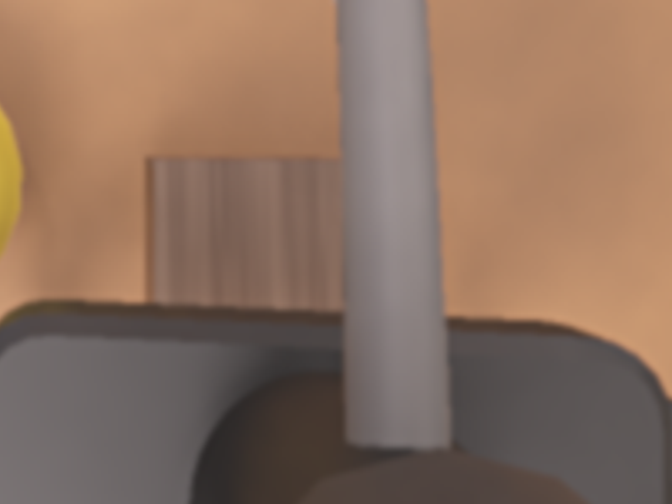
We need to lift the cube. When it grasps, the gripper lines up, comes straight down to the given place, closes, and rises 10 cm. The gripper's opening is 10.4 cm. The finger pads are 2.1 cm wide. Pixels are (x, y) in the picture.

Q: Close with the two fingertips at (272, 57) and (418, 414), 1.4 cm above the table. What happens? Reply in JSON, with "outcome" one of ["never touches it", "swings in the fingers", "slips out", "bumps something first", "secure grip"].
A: {"outcome": "slips out"}
